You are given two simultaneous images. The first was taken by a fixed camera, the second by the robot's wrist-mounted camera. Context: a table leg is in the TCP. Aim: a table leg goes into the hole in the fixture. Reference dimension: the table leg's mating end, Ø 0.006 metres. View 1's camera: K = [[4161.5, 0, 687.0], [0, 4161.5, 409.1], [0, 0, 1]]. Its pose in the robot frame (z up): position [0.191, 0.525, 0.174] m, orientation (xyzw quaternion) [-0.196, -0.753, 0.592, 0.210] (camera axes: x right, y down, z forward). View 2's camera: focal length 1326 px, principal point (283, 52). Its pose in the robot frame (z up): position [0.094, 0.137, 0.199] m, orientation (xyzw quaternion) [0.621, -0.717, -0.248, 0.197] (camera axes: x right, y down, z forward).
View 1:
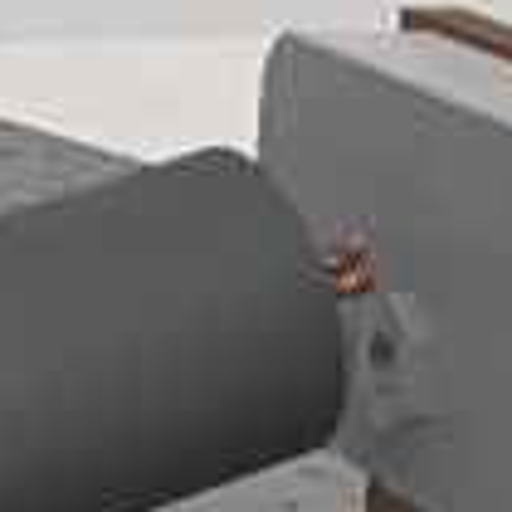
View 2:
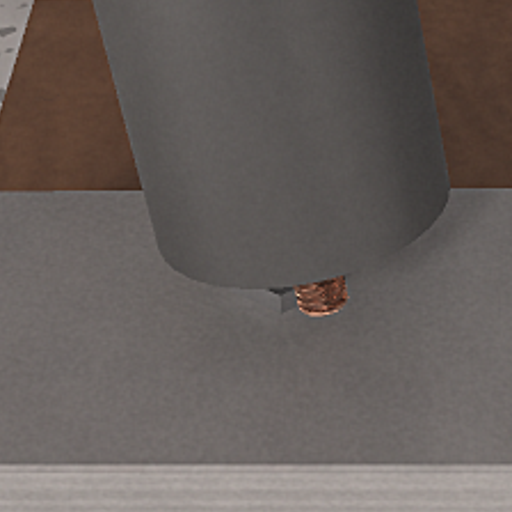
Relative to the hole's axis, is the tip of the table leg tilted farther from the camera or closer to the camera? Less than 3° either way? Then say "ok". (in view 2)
Closer
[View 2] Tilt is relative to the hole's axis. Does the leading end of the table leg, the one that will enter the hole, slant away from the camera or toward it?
toward
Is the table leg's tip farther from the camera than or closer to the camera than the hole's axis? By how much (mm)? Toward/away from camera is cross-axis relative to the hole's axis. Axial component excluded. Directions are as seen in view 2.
9.7 mm closer
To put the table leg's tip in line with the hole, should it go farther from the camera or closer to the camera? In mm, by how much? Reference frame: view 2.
9.7 mm farther
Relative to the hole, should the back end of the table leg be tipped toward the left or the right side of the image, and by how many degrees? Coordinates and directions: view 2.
Toward the right side, 10 degrees
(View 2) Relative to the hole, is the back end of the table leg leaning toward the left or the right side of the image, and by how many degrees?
Toward the left side, 10 degrees
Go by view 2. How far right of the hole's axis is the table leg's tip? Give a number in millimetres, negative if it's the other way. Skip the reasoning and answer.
4.7
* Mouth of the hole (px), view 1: (381, 364)
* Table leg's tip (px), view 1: (361, 265)
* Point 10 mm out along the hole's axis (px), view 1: (291, 366)
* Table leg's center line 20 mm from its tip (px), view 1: (197, 322)
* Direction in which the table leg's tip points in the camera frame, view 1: [0.79, -0.31, 0.53]
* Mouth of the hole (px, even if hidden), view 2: (282, 249)
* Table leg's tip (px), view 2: (323, 302)
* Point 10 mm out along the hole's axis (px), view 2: (279, 187)
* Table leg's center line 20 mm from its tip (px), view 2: (289, 147)
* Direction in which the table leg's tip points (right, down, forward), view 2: [0.20, 0.91, 0.36]
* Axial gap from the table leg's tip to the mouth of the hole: 0.9 mm
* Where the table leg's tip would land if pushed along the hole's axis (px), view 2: (323, 308)
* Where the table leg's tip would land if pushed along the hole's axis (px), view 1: (369, 265)
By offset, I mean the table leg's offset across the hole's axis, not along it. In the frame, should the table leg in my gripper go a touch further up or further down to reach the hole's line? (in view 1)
down
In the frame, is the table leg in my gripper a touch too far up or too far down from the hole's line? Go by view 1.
up
